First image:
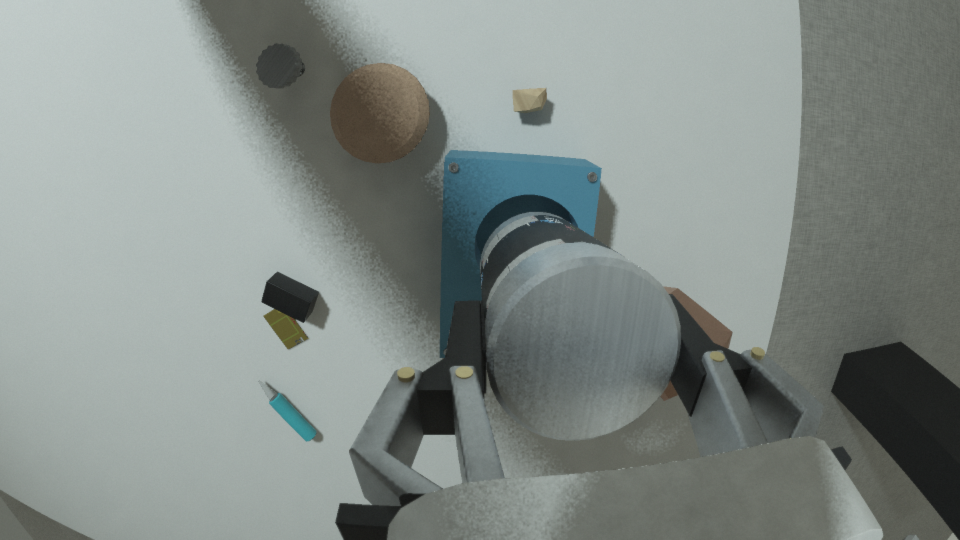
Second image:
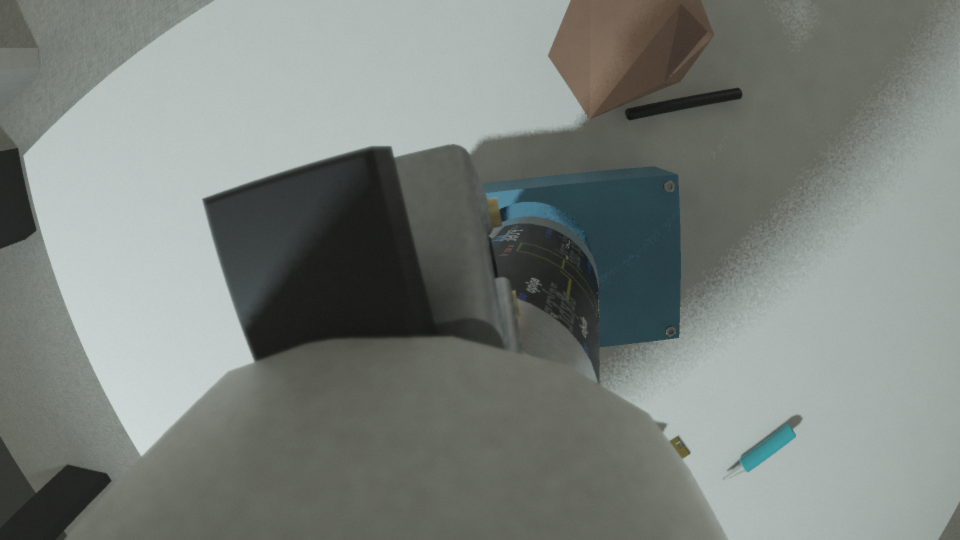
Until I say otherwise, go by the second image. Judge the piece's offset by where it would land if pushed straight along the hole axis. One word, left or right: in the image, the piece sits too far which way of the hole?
right
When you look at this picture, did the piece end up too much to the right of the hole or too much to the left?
right
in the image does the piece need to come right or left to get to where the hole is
left
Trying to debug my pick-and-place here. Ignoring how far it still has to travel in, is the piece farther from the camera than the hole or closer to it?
Closer
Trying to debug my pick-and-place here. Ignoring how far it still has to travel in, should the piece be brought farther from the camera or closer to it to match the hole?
Farther
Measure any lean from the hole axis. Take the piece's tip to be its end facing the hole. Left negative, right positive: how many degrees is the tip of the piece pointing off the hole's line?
7°
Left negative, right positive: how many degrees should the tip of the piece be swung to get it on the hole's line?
-7°
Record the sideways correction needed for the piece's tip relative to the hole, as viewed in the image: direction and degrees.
Left, 7°
